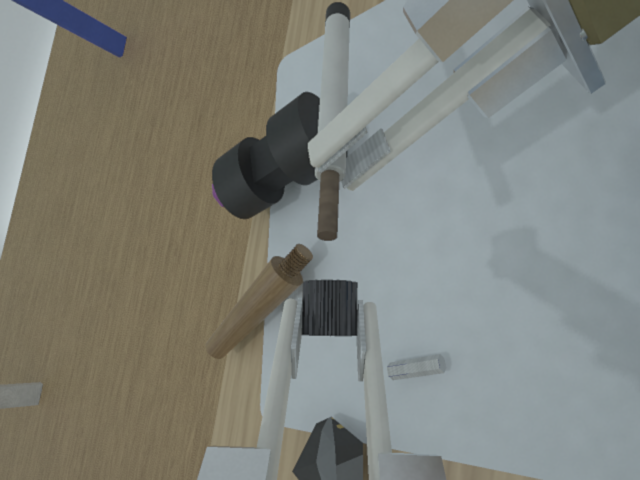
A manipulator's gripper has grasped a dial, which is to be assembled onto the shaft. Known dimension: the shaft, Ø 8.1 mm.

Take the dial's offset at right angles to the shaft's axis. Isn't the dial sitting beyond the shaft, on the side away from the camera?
Yes
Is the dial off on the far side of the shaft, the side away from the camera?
Yes
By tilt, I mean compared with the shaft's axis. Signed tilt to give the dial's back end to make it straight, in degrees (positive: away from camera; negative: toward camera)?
-16°
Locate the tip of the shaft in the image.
(327, 236)
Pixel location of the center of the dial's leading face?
(330, 282)
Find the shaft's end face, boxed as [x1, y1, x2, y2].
[316, 231, 337, 241]
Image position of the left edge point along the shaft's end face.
(316, 235)
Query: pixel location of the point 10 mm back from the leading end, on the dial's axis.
(329, 309)
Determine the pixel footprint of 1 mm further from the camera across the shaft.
1.2
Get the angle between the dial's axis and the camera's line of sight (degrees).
84
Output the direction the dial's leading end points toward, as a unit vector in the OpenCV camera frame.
[0.01, -0.98, 0.18]
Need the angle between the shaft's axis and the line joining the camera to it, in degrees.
61
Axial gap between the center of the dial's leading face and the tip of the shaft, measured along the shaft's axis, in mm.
18.3 mm
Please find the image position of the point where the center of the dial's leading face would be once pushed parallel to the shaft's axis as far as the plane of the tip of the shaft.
(332, 239)
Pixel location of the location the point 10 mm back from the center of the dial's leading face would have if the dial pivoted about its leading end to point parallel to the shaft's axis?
(329, 307)
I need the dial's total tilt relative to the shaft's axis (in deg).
16
